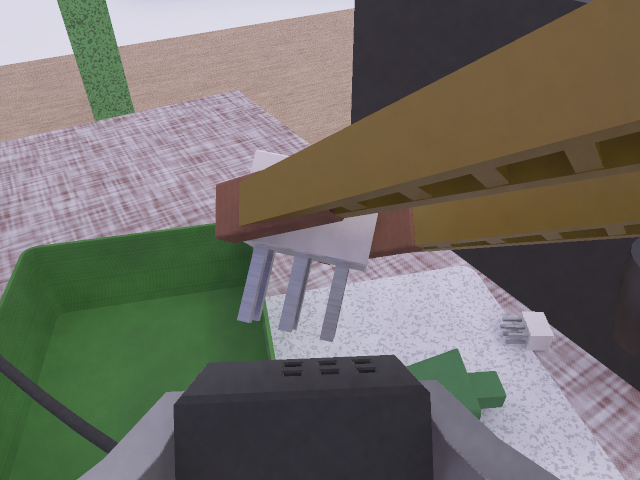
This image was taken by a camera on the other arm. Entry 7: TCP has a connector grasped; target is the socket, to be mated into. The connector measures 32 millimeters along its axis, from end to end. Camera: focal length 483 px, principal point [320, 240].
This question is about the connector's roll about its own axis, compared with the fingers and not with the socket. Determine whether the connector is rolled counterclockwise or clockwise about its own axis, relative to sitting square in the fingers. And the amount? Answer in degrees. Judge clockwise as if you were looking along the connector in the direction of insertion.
Counterclockwise, 31°
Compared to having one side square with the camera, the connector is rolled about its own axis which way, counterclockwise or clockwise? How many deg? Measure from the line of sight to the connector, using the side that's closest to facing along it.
Clockwise, 7°
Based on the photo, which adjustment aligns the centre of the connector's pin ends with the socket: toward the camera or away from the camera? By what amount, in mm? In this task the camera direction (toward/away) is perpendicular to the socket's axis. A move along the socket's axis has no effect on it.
Away, 11.4 mm
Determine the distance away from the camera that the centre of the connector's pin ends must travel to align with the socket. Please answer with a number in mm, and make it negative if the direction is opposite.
11.4
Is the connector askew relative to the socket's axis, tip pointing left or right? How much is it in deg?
Left, 15°
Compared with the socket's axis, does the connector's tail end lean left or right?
Right
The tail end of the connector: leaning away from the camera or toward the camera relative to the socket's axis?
Away
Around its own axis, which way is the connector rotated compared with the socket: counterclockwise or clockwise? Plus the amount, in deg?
Clockwise, 7°
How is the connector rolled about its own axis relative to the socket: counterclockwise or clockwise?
Clockwise
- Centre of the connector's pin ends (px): [287, 329]
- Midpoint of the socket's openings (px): [328, 367]
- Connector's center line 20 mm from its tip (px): [310, 231]
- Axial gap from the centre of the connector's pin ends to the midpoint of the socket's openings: 10.5 mm
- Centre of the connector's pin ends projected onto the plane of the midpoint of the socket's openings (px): [289, 382]
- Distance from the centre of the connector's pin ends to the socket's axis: 14.1 mm
